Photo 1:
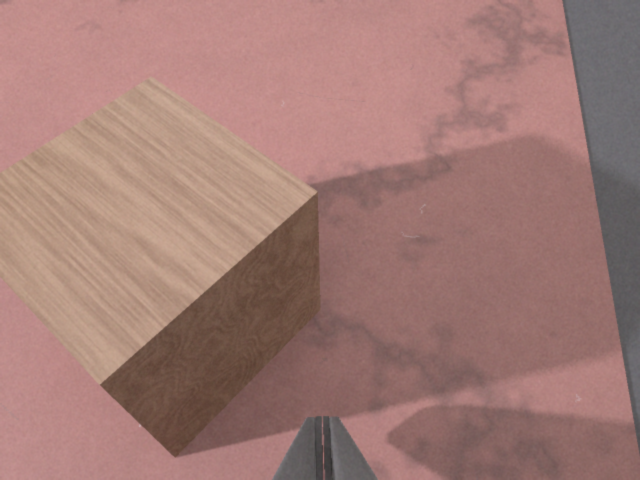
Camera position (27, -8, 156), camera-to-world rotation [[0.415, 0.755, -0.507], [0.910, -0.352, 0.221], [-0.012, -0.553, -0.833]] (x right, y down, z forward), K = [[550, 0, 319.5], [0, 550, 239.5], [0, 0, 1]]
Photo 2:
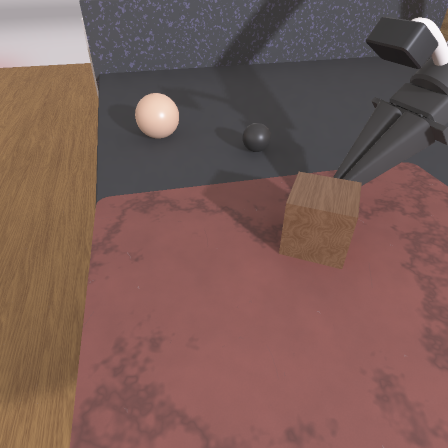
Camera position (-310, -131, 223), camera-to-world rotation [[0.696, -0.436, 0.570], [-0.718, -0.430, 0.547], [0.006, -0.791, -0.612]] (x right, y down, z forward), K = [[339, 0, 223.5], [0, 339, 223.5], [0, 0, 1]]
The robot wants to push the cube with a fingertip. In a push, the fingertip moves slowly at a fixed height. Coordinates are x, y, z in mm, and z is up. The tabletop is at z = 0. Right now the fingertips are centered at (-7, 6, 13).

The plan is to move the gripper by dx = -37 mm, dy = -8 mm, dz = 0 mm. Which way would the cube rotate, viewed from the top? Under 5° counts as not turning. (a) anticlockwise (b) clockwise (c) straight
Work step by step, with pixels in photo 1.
The push goes from (322, 430) to (244, 320).
In photo 1, it goes mostly up.
The center of mass is at (163, 269). Projected to the push's height, it's at (177, 298).
The push's line passes right of the center of mass.
Pushing up, right of the center of mass, turns it counterclockwise.
Answer: a
